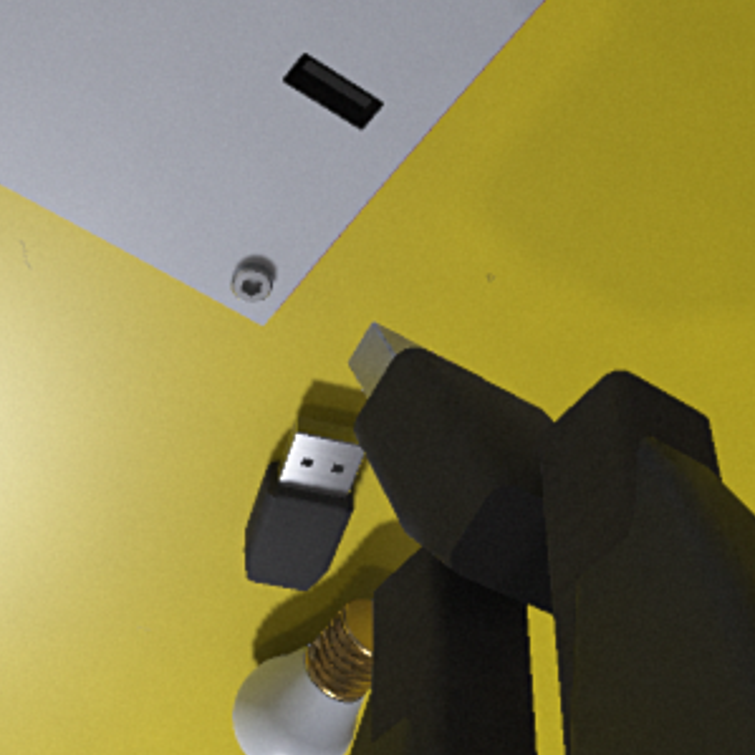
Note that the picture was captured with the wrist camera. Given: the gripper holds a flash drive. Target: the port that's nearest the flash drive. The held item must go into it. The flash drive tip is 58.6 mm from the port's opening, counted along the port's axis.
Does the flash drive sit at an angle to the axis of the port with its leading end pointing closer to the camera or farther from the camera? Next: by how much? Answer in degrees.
farther, 14 deg
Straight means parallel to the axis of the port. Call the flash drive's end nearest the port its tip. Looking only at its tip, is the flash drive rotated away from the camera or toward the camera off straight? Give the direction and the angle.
Away from the camera, 14°
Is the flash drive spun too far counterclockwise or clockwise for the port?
Counterclockwise
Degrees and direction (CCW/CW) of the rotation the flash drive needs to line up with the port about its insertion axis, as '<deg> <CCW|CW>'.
3 CW
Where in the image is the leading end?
(415, 370)
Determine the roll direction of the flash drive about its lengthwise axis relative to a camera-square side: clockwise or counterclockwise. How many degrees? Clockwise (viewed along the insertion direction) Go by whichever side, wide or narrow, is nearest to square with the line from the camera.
counterclockwise, 27 deg
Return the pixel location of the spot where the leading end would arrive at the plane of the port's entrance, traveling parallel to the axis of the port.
(379, 85)
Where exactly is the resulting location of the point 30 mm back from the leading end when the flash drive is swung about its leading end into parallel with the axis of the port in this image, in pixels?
(446, 622)
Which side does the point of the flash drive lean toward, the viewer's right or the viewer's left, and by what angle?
The viewer's left, 11°
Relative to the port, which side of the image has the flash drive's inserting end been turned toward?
Left
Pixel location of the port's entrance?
(333, 91)
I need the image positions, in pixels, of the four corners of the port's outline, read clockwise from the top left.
(303, 51), (385, 103), (362, 131), (280, 80)
